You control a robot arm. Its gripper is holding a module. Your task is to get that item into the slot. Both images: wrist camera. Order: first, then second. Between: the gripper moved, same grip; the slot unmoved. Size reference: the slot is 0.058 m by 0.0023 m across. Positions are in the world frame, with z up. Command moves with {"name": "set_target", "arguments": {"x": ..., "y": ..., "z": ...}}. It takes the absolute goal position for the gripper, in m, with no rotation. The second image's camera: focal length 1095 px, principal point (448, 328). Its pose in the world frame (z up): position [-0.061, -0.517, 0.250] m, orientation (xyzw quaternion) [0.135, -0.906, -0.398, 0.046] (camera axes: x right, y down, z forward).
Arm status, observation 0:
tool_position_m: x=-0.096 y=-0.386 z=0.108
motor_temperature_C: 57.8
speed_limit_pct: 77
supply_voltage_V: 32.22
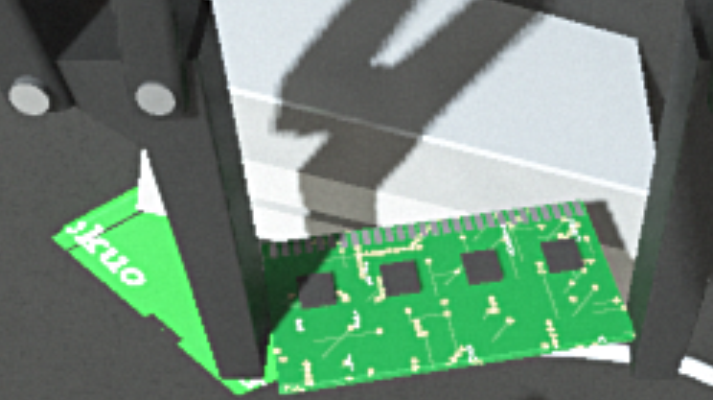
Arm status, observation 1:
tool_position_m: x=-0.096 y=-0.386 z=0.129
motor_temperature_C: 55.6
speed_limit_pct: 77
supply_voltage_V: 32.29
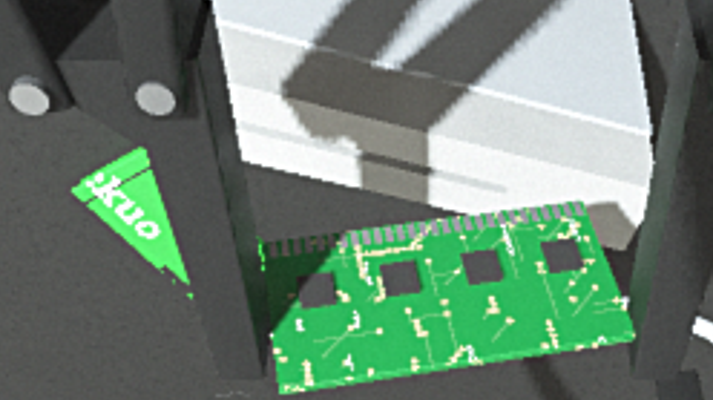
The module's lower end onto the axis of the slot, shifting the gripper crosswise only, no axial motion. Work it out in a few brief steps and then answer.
Now at x=-0.096 y=-0.386 z=0.129
Move by x=0.009 y=0.011 z=0.000
x: -0.096 + 0.009 = -0.087
y: -0.386 + 0.011 = -0.375
z: 0.129 + 0.000 = 0.129
So: {"name": "set_target", "arguments": {"x": -0.087, "y": -0.375, "z": 0.129}}

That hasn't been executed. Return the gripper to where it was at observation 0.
{"name": "set_target", "arguments": {"x": -0.096, "y": -0.386, "z": 0.108}}
